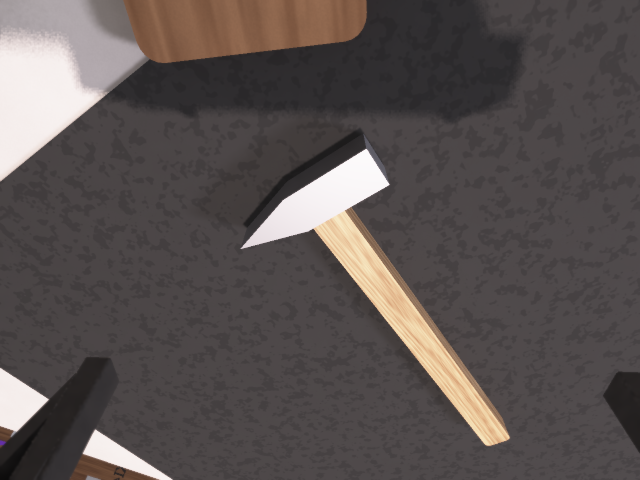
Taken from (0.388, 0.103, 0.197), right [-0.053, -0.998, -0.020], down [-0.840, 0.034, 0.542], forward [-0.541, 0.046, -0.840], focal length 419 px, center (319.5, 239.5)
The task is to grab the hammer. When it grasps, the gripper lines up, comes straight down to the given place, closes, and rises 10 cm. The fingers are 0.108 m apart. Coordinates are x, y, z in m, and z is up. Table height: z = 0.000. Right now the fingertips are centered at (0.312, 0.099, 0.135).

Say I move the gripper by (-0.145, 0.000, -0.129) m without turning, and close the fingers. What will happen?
A finger hits the hammer on the way in.

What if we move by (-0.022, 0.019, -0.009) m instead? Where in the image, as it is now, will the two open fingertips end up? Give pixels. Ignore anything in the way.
(87, 397) and (487, 408)
